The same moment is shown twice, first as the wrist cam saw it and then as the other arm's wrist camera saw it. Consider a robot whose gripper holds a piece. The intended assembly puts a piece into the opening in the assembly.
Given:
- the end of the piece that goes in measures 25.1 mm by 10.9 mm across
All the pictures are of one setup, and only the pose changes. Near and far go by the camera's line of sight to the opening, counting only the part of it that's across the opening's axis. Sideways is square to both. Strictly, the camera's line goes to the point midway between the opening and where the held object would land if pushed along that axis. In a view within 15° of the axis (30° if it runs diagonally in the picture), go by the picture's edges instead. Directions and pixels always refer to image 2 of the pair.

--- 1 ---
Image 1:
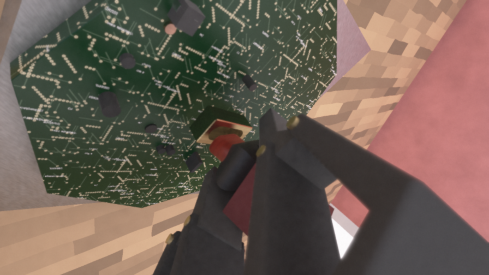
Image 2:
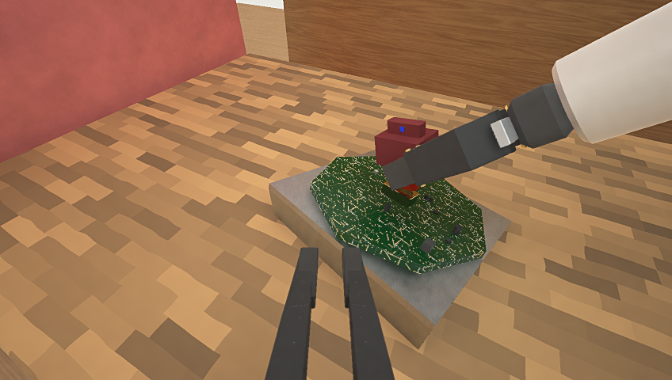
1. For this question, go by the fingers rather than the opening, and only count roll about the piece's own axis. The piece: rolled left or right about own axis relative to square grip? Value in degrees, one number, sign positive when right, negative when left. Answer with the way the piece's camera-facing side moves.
-2

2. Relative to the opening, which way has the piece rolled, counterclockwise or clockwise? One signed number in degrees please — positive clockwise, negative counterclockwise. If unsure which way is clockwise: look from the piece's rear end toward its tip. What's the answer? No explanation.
0

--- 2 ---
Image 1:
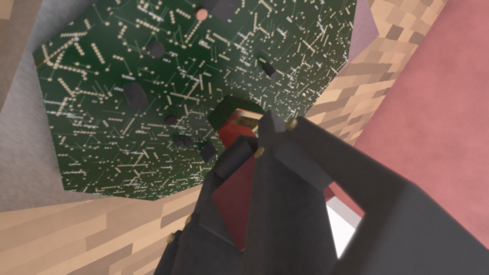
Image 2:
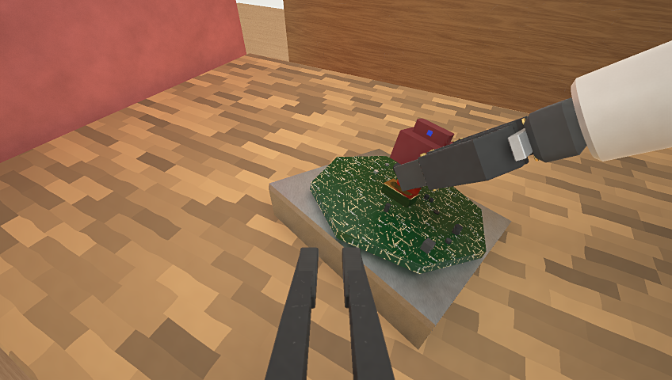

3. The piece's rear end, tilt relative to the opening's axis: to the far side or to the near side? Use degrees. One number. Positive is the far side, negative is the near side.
-1

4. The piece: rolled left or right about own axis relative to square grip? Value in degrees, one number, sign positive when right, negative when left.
0

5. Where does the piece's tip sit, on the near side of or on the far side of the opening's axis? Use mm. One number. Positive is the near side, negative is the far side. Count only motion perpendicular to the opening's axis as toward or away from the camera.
-4.2

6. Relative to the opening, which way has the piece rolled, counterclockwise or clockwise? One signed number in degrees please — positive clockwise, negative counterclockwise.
0

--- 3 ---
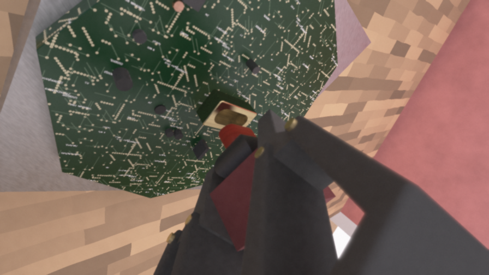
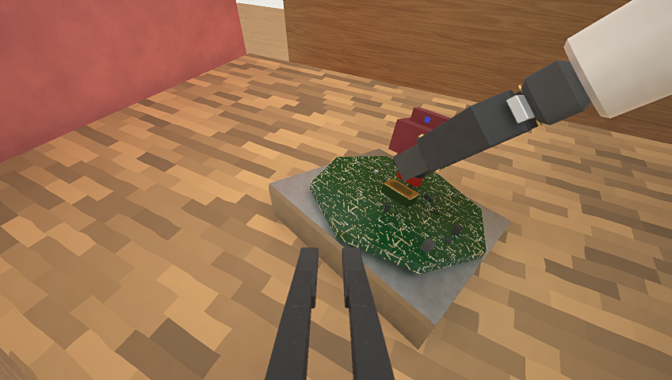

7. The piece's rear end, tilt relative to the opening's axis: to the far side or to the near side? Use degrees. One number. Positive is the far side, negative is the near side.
3

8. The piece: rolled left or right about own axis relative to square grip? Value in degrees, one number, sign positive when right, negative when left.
0

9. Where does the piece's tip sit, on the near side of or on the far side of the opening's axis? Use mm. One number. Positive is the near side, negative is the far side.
0.7

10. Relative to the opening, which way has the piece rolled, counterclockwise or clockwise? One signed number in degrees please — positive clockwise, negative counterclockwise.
0
